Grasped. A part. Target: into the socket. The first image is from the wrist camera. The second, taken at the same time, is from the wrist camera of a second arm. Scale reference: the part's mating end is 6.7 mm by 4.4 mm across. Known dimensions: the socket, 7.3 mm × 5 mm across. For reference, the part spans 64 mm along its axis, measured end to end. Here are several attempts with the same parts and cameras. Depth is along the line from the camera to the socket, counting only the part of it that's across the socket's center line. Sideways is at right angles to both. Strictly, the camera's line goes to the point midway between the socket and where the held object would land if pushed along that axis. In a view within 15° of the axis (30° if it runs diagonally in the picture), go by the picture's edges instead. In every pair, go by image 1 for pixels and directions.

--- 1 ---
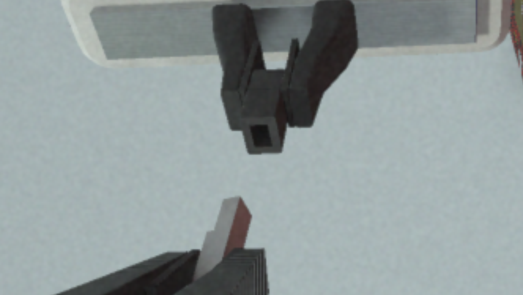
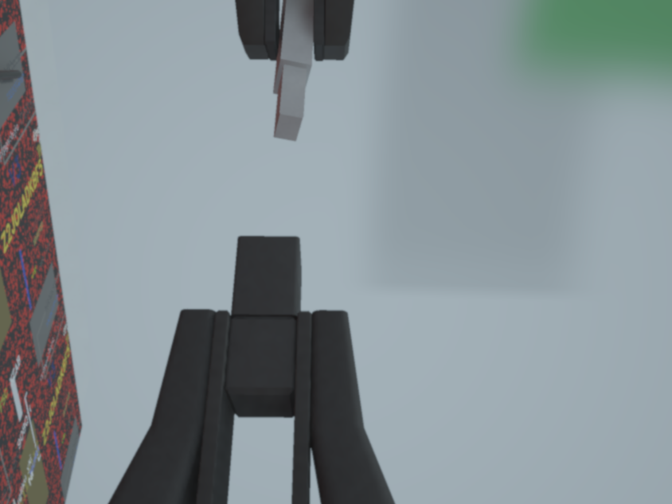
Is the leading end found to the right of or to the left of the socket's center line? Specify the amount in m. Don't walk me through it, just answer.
Left, 0.001 m
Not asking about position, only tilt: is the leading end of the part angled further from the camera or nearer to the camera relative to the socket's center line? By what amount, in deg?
Nearer, 1°
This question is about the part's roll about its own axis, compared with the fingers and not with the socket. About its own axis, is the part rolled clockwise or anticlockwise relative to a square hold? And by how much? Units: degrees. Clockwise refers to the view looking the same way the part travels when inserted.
Anticlockwise, 13°
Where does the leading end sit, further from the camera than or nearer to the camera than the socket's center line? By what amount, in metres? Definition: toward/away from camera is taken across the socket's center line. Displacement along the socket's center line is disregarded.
Further, 0.001 m
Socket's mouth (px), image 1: (261, 136)

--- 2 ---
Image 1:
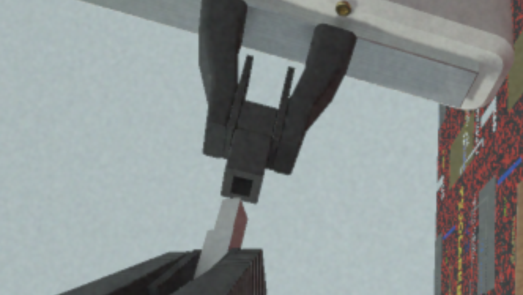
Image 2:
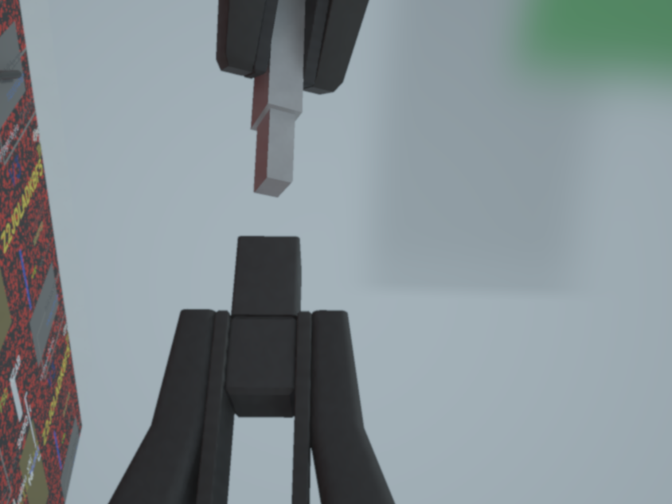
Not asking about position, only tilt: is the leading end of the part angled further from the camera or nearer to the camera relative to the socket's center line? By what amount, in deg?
Further, 12°
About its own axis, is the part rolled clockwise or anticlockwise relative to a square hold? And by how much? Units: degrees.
Anticlockwise, 4°
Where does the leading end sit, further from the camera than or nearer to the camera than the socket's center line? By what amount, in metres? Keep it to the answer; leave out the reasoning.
Nearer, 0.004 m
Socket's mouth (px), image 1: (241, 186)

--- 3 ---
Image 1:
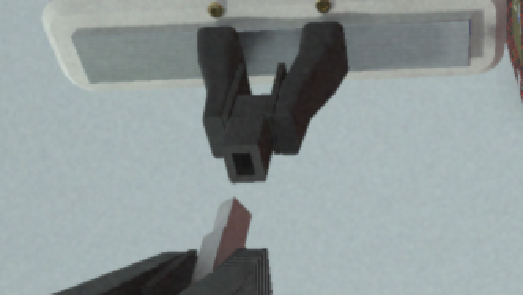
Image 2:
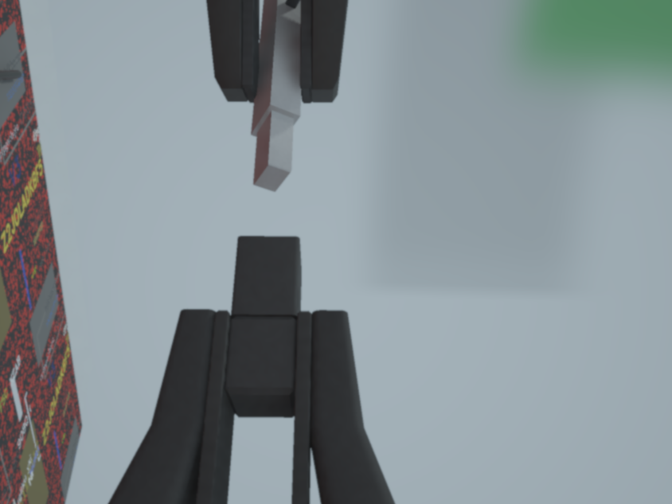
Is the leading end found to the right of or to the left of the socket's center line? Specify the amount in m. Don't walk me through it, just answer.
Right, 0.001 m
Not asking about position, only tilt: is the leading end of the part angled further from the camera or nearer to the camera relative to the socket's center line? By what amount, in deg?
0°
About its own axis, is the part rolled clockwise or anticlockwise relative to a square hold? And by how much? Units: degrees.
Anticlockwise, 28°
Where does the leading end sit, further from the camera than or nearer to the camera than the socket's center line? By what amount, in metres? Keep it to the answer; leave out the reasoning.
Further, 0.001 m
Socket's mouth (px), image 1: (243, 164)
